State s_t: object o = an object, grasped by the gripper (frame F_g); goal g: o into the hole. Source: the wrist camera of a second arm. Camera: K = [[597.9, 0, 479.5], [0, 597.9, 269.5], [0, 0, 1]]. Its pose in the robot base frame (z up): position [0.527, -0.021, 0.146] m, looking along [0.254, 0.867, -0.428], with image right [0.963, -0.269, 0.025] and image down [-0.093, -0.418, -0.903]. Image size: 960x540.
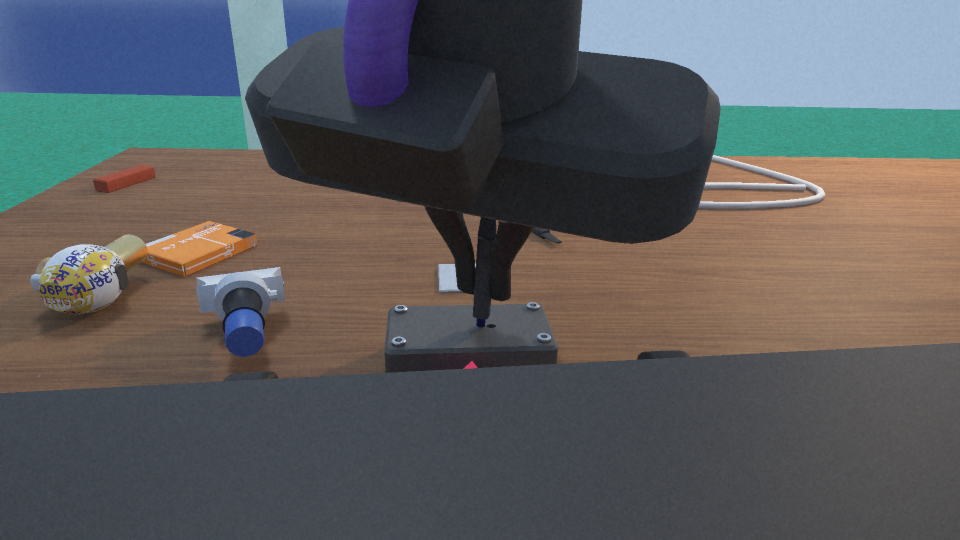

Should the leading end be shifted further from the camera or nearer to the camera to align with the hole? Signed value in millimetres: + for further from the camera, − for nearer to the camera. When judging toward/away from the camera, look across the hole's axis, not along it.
0.3

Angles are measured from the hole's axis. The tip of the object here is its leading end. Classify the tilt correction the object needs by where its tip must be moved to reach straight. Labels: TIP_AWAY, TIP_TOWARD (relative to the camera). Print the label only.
TIP_TOWARD

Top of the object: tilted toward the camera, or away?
Toward

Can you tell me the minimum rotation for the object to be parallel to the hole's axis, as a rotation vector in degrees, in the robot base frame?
[-3, -1, 0]

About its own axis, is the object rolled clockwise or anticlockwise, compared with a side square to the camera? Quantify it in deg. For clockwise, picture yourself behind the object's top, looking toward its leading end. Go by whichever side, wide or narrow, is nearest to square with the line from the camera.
Hard to tell from this view: somewhere between 46° clockwise and 4° anticlockwise. A closer look or another angle would help.

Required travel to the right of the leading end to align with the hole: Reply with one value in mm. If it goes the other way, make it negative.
4.4

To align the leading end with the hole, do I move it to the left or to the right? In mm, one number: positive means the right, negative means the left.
4.4

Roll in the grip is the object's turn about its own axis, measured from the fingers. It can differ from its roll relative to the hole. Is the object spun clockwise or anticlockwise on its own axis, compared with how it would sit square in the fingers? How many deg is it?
Hard to tell from this view: somewhere between 41° clockwise and 9° anticlockwise. I'd look again from closer, or from another side.

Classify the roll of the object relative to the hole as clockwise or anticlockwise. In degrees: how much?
Hard to tell from this view: somewhere between 51° clockwise and 1° clockwise. A closer look or another angle would help.

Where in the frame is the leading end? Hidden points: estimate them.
[480, 325]

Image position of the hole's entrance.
[491, 326]

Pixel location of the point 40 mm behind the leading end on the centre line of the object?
[486, 237]

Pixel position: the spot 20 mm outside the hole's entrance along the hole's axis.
[492, 282]

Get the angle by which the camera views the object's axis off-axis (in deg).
57°

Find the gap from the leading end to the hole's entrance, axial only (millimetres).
0.2 mm

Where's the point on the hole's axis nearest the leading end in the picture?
[491, 325]

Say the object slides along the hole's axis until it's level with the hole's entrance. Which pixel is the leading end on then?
[480, 326]

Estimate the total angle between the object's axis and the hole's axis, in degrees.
3°
